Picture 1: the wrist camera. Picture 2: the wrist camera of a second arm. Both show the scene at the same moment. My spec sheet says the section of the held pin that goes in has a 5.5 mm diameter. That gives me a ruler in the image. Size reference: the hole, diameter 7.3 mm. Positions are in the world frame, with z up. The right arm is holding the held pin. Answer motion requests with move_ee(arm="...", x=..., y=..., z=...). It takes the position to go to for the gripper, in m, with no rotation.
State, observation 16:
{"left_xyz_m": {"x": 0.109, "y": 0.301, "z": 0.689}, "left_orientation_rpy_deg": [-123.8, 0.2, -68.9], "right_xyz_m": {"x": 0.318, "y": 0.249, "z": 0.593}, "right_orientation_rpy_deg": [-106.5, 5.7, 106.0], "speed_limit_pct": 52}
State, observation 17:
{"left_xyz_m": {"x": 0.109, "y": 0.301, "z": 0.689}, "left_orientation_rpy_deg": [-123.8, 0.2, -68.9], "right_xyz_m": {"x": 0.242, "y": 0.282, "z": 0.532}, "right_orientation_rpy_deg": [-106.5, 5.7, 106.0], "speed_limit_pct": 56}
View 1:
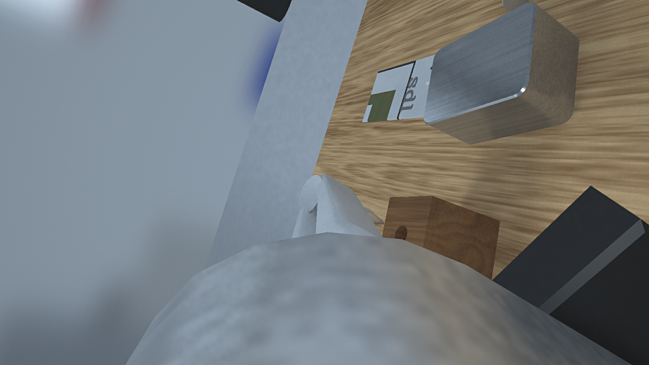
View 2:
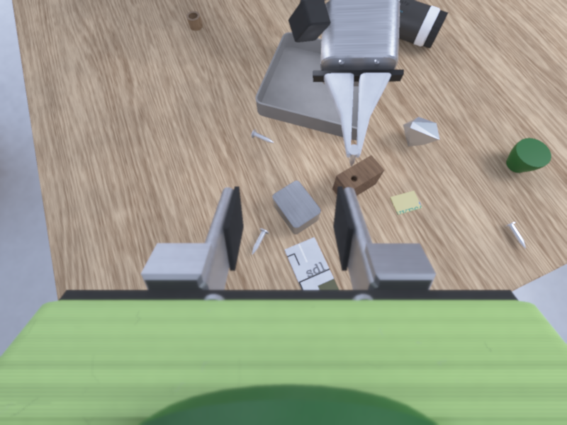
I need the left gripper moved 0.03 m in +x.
move_ee(arm="left", x=0.139, y=0.301, z=0.689)
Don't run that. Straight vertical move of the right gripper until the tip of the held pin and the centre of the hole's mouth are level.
move_ee(arm="right", x=0.242, y=0.282, z=0.517)
